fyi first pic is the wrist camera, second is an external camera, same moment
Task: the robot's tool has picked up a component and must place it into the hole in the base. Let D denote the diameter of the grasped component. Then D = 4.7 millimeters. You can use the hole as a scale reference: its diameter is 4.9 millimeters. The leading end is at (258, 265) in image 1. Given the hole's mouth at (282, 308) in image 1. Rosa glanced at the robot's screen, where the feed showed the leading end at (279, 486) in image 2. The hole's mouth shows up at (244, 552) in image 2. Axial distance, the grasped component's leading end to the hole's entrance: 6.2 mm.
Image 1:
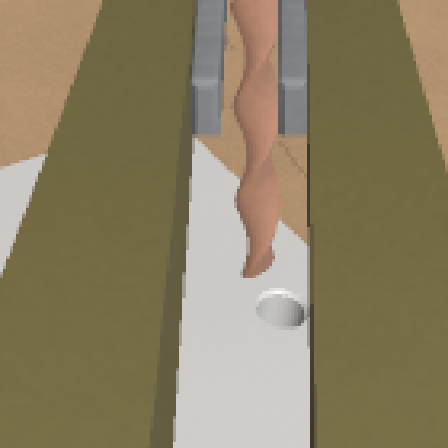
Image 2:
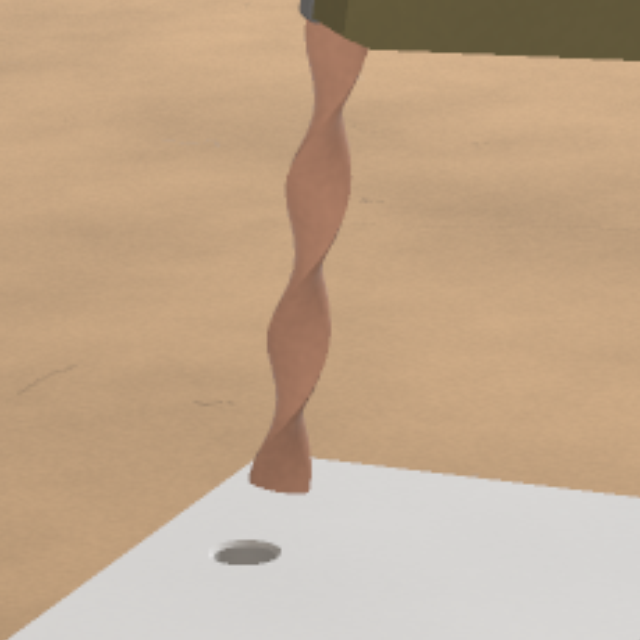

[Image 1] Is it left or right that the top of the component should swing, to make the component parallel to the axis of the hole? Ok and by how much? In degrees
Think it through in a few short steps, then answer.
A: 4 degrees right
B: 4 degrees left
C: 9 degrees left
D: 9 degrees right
Leading end at (258, 265)
30 mm back along its center line: (255, 22)
If it were straight, that would be at (306, 15)
The difference has a component of 48.3 px left
At about 10.68 px/mm, that's 48.3 / 10.68 = 4.5 mm
Its top leans asin(4.5 / 30) = 9° that way, so its leading end points right
Answer: D

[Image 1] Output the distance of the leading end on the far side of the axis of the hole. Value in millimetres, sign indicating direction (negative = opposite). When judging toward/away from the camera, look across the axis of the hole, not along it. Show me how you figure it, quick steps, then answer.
Image 1: leading end at (258, 265), hole at (282, 308)
Image 2: leading end at (279, 486), hole at (244, 552)
Let g be the gap along the axis, d the offset away from image 1's camera, and s the offset to the right in image 1
s ≈ -3.2 mm
In image 1 it looks 3.6 mm out along the axis: 0.75 g + 0.66 d + 0.01 s = 3.6
In image 2 it looks 5.0 mm out along the axis: 0.94 g - 0.12 d + 0.33 s = 5.0
Solving: g = 6.2 mm, d = -1.6 mm
Answer: -1.6

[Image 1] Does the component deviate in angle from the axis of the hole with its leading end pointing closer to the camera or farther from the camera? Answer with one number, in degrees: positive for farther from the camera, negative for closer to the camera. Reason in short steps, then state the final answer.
If it were straight, the component would be seen about 50° from end-on
It's seen about 46° from end-on
Its top leans 50 - 46 = 4° closer to the camera, so its leading end points farther from the camera
Answer: 4

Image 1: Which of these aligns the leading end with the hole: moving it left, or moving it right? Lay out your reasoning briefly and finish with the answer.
Leading end at (258, 265), hole at (282, 308)
Gap along the axis ≈ 6.2 mm
Pushed straight in, it lands at (249, 312)
Its miss has a component of 31.5 px left
Scale that way ≈ 9.72 px/mm
Offset = 31.5 / 9.72 = 3.2 mm
Answer: Right
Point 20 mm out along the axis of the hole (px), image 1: (313, 152)
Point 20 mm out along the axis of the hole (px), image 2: (242, 301)
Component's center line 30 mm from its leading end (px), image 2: (328, 104)
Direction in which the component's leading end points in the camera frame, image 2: [-0.05, 0.87, 0.50]
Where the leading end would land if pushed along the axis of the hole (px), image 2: (279, 563)

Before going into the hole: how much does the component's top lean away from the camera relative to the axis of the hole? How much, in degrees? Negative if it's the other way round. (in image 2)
-7

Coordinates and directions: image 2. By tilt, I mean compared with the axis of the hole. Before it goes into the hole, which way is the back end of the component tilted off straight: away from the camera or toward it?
The back end is tilted 7° toward the camera.

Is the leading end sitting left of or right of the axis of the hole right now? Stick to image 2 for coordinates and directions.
Right

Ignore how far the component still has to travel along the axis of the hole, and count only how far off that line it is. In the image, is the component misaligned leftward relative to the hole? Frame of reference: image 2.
No
